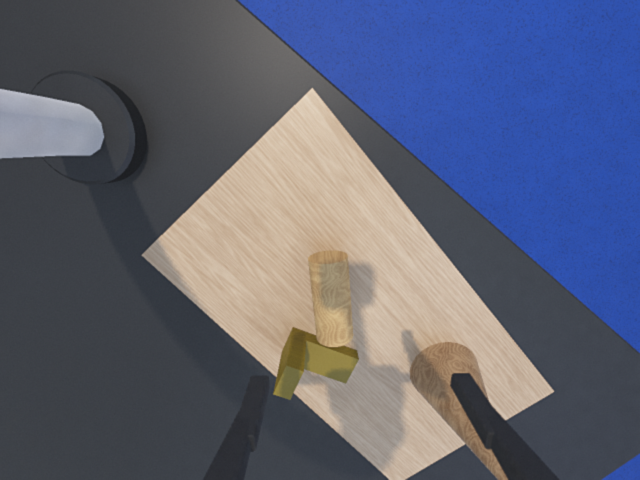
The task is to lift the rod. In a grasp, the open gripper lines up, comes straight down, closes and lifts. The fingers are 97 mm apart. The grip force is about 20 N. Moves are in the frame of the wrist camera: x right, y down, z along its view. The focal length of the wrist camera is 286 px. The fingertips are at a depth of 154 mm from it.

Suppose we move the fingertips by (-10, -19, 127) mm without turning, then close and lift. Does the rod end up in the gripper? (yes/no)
yes

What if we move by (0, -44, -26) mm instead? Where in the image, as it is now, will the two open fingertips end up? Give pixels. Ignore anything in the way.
(259, 311) and (477, 308)

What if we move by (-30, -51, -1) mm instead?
(212, 288) and (394, 285)
